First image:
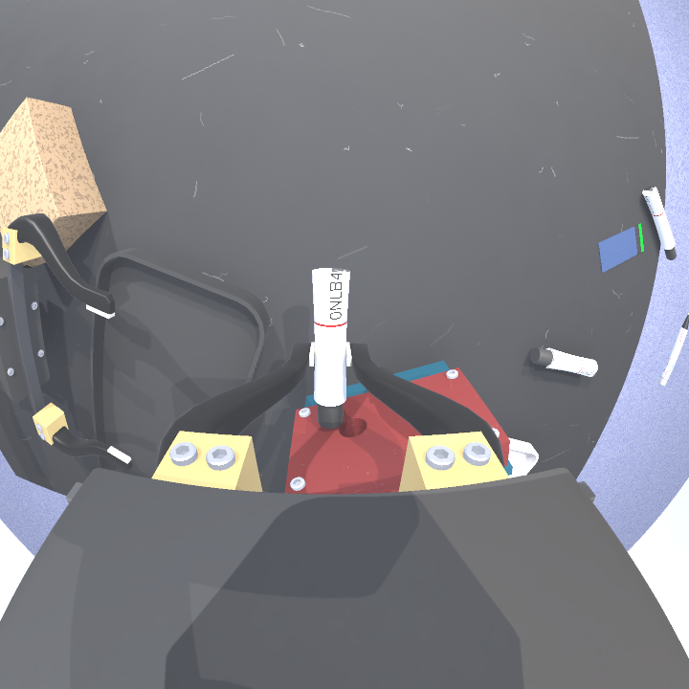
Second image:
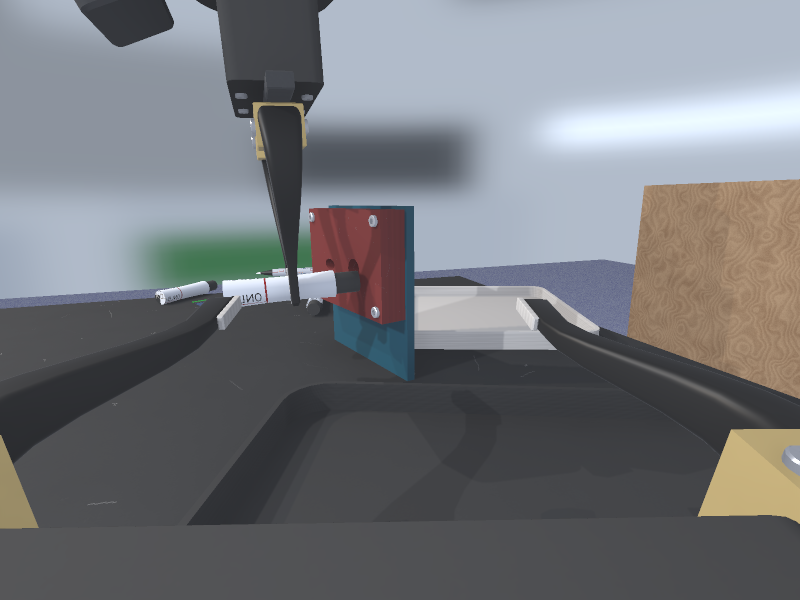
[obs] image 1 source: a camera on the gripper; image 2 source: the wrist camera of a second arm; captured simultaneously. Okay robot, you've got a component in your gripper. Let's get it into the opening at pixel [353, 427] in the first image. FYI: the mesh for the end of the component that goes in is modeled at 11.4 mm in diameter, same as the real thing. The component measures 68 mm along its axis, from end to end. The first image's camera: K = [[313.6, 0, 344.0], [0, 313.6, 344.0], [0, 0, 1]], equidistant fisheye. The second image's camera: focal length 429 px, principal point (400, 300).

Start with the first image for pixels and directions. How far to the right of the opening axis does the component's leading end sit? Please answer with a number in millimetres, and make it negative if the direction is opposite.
-8.8
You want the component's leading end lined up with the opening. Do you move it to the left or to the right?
Right
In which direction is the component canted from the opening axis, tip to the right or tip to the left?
Left
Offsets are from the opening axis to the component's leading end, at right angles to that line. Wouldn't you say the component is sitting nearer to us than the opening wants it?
No
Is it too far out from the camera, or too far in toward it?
Too far out from the camera, 6.1 mm.
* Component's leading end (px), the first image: (330, 421)
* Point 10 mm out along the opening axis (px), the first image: (347, 410)
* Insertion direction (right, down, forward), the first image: [0.26, 0.88, 0.41]
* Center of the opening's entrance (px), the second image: (353, 270)
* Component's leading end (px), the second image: (358, 281)
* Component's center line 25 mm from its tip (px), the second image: (311, 285)
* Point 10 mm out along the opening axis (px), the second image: (337, 272)
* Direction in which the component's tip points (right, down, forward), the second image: [0.95, -0.11, 0.29]
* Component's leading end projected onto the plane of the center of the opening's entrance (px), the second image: (362, 280)
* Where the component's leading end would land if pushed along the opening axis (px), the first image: (332, 426)
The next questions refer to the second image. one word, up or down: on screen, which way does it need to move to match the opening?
up
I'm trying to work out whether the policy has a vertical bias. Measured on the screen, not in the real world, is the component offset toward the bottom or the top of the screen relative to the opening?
Bottom
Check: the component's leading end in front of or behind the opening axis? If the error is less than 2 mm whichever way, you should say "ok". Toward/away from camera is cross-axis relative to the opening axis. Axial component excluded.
In front
